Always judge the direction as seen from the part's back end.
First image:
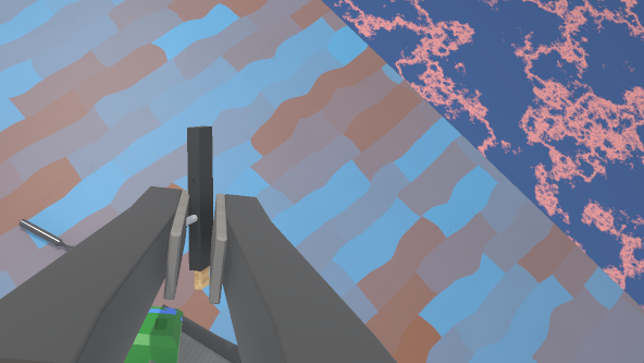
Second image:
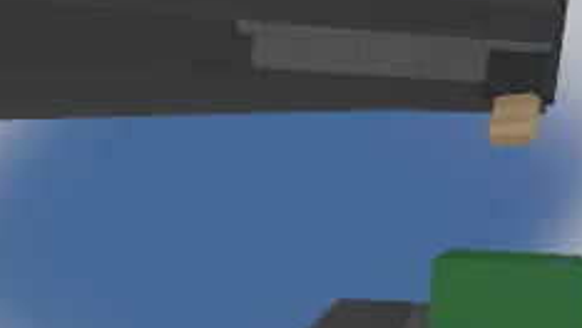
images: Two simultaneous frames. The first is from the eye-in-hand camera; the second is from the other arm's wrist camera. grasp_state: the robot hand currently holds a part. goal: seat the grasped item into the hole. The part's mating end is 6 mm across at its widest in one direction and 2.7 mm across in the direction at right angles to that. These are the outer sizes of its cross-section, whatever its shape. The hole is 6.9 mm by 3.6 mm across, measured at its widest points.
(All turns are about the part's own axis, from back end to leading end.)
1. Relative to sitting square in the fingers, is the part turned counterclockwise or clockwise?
clockwise

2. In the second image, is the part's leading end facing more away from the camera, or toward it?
toward
